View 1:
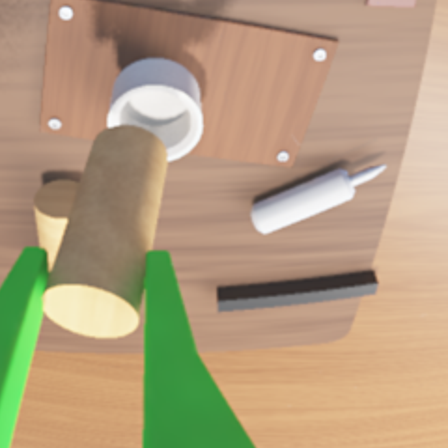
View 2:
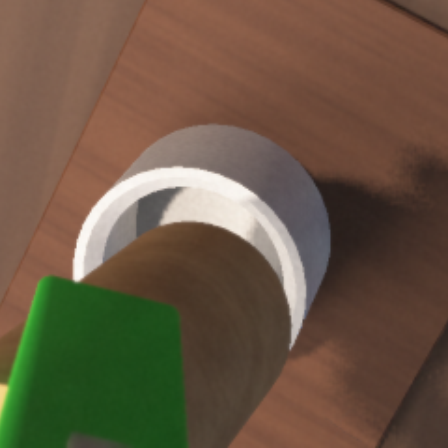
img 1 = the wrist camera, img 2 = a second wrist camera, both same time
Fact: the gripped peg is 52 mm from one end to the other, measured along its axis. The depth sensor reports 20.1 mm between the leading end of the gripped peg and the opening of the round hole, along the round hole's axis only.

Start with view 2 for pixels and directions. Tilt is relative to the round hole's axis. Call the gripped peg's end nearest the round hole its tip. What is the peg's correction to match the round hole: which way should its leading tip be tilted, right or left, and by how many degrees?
Left, 2 degrees
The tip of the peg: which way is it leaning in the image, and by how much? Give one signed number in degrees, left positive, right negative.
-2°
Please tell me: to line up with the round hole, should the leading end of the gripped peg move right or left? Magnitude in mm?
6 mm left
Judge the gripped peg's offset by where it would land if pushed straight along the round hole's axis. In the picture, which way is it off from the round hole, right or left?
right
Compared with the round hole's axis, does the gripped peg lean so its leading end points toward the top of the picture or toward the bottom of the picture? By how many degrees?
8° down
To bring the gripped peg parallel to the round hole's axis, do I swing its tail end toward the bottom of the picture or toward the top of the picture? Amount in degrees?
8° down
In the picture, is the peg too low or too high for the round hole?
It's too high in the picture.
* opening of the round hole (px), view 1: (155, 125)
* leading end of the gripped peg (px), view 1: (129, 153)
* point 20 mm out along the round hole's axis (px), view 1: (153, 167)
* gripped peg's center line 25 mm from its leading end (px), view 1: (112, 221)
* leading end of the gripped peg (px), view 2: (194, 320)
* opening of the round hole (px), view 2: (187, 282)
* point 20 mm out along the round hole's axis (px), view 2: (138, 358)
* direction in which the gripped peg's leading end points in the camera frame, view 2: [0.27, -0.02, 0.96]
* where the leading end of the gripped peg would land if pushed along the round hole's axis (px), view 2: (238, 247)
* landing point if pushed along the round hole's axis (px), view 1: (133, 112)
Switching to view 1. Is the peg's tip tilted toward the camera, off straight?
Yes.
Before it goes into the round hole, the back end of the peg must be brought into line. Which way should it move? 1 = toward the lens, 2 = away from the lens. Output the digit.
1
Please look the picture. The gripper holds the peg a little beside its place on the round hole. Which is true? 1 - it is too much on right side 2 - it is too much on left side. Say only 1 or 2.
2
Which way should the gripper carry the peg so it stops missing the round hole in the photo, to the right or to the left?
It should carry it to the right.
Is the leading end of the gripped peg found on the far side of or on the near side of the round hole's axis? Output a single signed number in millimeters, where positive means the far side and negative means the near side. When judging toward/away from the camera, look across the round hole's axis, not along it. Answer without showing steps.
-4
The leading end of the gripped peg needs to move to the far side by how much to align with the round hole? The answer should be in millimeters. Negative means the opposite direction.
4
